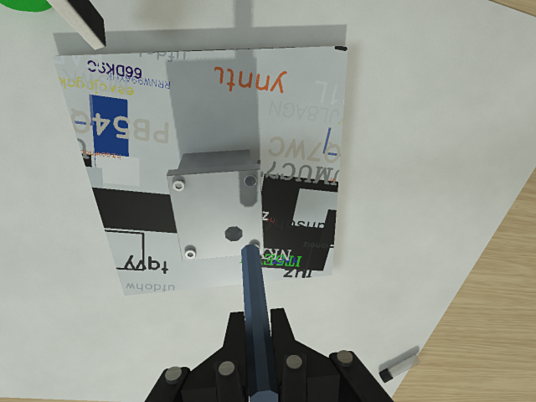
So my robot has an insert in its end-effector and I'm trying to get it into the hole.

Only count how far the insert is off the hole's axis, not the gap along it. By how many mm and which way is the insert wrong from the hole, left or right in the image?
8.3 mm right
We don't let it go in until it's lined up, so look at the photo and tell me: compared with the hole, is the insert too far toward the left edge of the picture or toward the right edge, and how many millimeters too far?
Toward the right edge, 8.3 mm
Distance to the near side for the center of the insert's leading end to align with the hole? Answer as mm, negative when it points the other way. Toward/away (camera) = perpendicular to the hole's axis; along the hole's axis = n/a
+0.9
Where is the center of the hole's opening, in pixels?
(233, 233)
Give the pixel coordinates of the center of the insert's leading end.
(250, 251)
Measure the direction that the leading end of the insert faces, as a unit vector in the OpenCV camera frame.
[-0.11, -0.45, 0.89]
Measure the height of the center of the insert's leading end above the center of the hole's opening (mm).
16.7
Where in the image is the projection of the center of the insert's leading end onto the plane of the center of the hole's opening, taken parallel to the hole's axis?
(248, 234)
